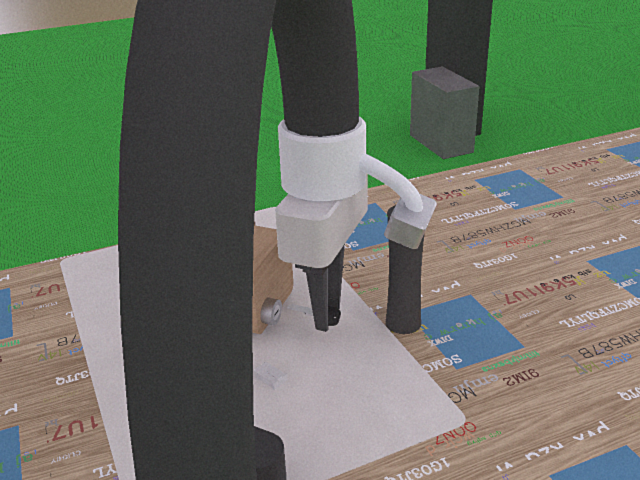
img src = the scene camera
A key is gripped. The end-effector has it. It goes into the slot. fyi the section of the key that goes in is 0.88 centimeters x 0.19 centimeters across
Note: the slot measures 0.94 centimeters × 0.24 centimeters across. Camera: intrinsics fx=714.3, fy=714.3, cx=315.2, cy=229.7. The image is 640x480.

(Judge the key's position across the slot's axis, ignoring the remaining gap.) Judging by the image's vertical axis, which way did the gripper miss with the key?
Up
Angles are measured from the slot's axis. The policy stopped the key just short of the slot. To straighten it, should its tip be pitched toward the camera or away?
Its tip should be pitched away from the camera.
